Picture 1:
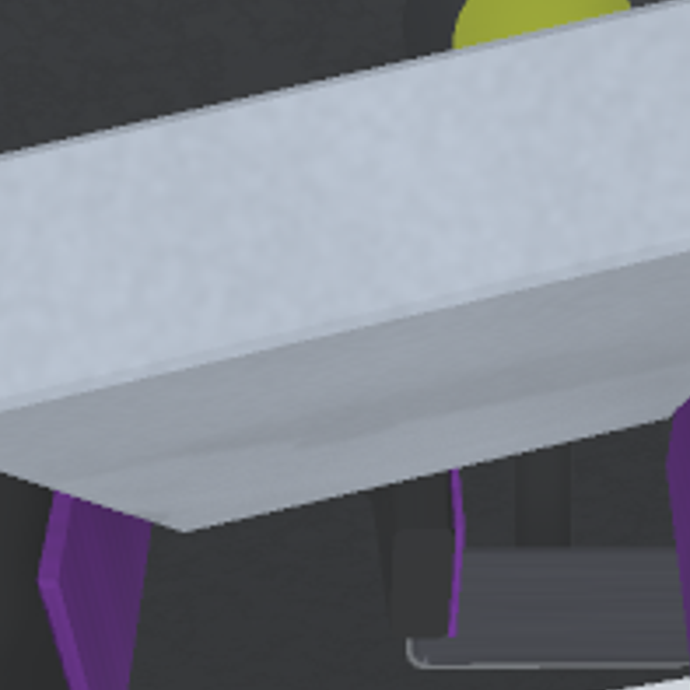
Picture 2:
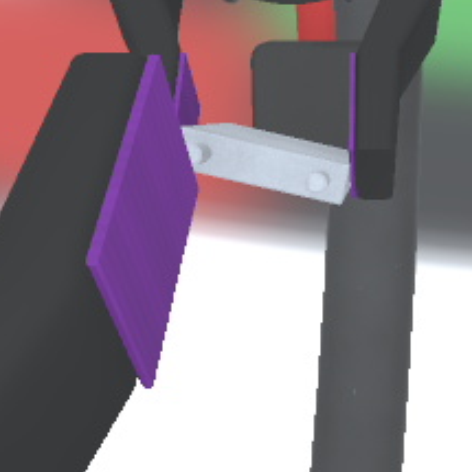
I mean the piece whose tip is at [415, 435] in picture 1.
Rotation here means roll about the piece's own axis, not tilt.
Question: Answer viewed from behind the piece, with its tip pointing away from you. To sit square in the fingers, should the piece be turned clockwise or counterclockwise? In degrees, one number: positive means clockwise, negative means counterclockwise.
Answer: +13
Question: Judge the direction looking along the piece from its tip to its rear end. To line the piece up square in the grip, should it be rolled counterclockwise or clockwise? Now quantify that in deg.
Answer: counterclockwise, 13°
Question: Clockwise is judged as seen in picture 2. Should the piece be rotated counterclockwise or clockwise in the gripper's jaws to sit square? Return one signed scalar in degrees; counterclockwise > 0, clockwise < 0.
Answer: +13
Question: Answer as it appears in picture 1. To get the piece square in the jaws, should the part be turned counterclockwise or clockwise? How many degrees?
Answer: clockwise, 13°
